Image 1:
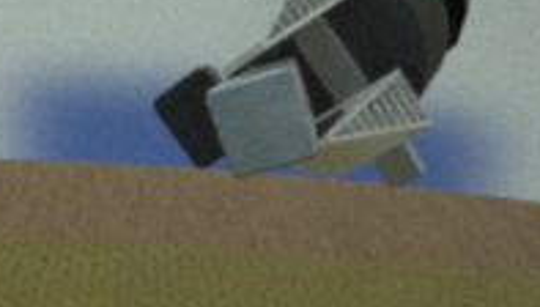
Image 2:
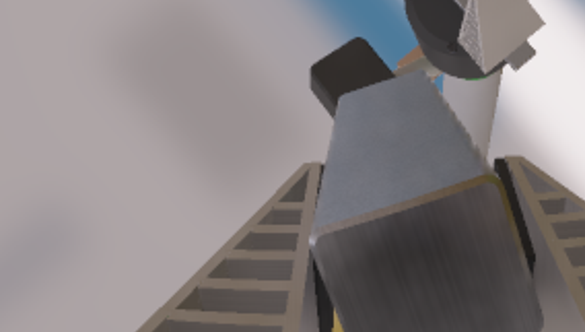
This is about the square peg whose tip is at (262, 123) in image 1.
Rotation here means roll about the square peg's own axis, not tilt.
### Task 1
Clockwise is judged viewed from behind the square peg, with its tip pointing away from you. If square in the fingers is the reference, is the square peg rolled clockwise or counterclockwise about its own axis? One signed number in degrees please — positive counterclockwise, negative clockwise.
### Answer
17

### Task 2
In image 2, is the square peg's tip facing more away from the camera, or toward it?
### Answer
Away

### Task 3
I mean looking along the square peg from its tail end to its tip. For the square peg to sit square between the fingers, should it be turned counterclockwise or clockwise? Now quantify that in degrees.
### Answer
Clockwise, 17 degrees

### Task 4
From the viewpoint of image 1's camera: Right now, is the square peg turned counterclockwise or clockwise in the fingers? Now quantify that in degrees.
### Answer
Clockwise, 17 degrees

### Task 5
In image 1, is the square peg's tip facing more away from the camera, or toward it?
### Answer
Toward

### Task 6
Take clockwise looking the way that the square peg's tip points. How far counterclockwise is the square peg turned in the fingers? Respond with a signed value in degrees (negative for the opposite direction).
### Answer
17
